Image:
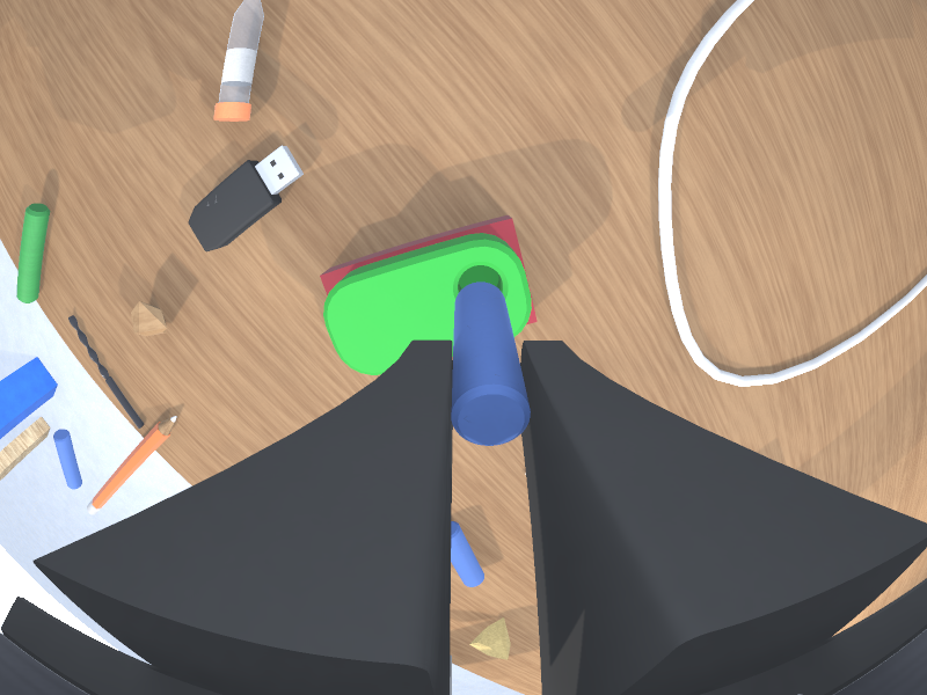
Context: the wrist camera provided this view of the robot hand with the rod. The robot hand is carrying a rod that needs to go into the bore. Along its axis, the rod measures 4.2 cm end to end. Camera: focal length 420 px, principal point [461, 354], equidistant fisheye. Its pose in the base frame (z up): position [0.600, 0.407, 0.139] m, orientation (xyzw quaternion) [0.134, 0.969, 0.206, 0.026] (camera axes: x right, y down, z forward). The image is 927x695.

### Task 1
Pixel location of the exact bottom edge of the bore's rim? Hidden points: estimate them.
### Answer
[480, 310]
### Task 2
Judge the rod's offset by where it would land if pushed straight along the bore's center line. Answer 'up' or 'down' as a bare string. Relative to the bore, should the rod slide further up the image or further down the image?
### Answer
down
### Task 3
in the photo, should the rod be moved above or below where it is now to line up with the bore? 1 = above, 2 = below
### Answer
2
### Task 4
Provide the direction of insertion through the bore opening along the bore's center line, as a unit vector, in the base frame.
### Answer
[0.00, 0.00, -1.00]
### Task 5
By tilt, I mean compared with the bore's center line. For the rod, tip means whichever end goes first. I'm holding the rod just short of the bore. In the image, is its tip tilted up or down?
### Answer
Up
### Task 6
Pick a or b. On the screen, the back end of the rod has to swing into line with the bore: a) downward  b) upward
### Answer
b
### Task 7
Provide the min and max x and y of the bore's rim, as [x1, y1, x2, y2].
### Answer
[457, 266, 503, 310]
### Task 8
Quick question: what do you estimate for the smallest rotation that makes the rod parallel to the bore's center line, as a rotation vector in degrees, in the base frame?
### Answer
[6, -2, 0]
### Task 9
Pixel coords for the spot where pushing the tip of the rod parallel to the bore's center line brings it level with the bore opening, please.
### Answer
[477, 285]
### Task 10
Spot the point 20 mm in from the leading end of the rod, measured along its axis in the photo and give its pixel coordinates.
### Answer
[484, 346]
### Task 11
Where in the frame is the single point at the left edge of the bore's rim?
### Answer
[457, 288]
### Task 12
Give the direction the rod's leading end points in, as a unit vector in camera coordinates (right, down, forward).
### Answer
[0.00, -0.51, 0.86]
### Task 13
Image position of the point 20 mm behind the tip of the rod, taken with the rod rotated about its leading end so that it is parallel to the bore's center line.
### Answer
[485, 335]
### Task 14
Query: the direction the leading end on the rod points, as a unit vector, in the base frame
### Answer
[-0.04, -0.11, -0.99]
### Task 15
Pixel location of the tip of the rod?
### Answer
[480, 304]
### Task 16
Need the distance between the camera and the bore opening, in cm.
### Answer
11.5 cm
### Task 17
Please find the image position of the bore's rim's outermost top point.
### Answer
[481, 266]
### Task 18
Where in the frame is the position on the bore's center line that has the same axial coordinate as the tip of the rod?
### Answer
[484, 307]
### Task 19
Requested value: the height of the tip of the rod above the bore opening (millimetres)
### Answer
17.3
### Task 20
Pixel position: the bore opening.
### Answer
[480, 288]
